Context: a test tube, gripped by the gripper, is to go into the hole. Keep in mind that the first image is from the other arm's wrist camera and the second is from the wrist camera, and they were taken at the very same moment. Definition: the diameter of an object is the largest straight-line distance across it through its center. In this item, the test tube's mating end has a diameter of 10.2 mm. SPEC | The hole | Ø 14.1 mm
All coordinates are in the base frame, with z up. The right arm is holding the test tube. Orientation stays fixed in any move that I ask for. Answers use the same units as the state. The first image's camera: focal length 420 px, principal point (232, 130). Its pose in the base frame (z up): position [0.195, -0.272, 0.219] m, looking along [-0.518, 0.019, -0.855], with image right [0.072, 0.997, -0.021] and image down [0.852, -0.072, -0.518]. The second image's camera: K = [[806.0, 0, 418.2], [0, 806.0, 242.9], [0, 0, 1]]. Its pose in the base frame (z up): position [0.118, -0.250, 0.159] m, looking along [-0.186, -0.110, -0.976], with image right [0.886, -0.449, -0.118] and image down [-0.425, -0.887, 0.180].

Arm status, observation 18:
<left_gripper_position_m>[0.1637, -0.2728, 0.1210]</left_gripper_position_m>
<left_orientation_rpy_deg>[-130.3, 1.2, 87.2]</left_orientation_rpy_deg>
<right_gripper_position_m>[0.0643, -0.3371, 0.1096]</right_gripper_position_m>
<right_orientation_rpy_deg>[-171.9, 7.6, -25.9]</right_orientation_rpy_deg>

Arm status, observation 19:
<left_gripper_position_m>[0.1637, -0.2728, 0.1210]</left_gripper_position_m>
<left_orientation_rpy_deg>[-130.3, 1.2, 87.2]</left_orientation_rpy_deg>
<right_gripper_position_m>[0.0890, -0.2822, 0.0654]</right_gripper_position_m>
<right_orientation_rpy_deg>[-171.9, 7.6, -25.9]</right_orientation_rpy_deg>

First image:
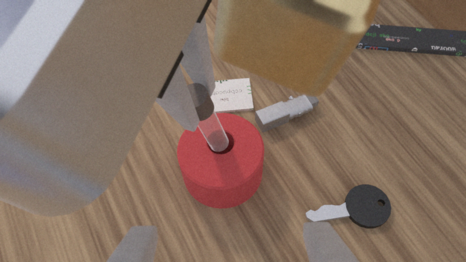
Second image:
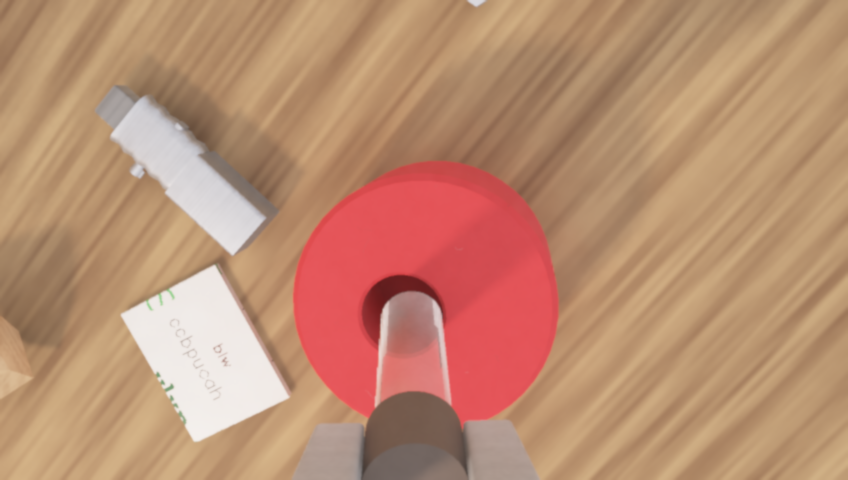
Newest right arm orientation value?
[-171.9, 7.6, -25.9]
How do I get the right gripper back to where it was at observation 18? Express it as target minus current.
[-0.0247, -0.0549, 0.0442]
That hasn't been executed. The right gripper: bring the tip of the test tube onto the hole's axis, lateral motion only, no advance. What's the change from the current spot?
[-0.0018, 0.0007, 0.0000]
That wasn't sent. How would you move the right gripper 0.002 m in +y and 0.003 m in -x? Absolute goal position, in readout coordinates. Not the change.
[0.0860, -0.2802, 0.0654]
